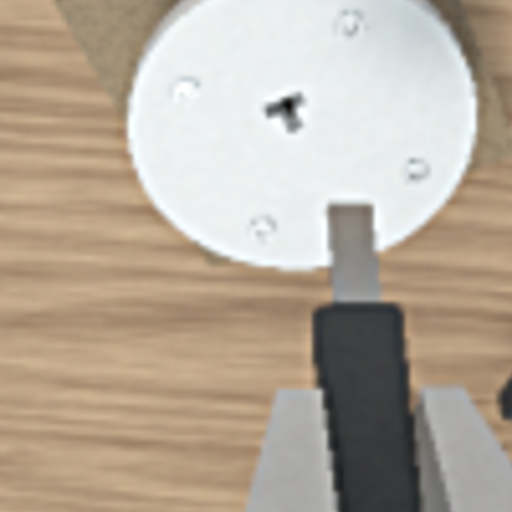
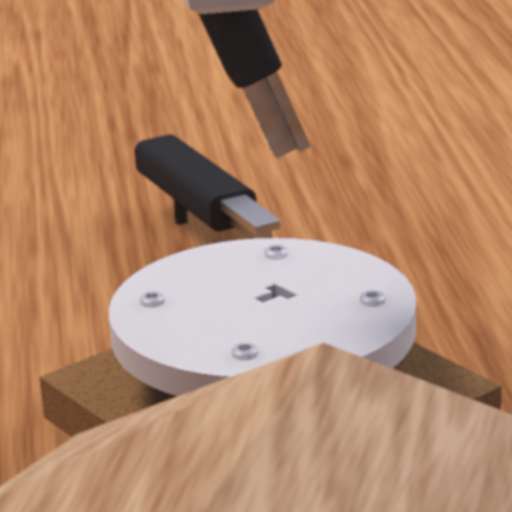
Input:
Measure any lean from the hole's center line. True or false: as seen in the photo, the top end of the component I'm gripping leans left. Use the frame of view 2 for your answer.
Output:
True
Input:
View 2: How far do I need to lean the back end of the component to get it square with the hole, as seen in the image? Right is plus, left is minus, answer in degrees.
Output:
20°
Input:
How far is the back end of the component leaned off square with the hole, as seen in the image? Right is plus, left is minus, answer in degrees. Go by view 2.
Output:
-20°
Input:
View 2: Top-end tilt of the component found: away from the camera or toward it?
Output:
The top end is tilted 6° toward the camera.
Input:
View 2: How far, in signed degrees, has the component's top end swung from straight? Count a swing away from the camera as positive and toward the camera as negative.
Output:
-6°
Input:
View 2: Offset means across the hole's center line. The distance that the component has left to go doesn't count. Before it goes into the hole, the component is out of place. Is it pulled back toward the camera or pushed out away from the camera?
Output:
Pulled back
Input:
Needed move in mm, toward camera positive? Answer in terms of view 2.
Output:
-5.4 mm
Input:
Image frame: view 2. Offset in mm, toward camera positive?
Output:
5.4 mm
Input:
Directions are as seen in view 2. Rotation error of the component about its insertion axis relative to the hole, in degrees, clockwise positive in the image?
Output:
+25
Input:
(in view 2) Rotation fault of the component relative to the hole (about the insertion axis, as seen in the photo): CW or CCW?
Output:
CW
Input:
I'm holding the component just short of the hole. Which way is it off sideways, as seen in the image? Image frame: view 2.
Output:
Right.
